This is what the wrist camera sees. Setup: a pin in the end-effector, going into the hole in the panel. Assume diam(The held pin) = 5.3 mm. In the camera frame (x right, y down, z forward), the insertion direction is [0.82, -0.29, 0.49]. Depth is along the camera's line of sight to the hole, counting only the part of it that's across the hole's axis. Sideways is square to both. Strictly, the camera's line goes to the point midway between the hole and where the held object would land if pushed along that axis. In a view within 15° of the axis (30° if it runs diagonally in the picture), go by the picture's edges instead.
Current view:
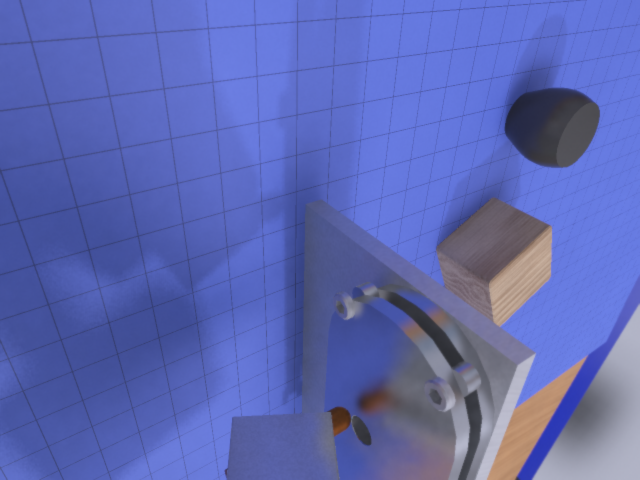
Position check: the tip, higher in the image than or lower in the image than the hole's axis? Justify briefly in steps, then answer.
Tip at [348, 413], hole at [361, 430]
Gap along the axis ≈ 1.4 mm
Pushed straight in, it lands at [353, 410]
Its miss has a component of 21.3 px up in the image
Scale that way ≈ 4.72 px/mm
Offset = 21.3 / 4.72 = 4.5 mm
=> higher

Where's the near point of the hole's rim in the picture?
[366, 427]

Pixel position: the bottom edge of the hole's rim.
[369, 445]

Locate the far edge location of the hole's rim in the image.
[355, 433]

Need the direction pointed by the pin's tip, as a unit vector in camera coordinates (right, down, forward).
[0.82, -0.29, 0.49]

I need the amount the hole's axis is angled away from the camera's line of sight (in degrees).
66 degrees
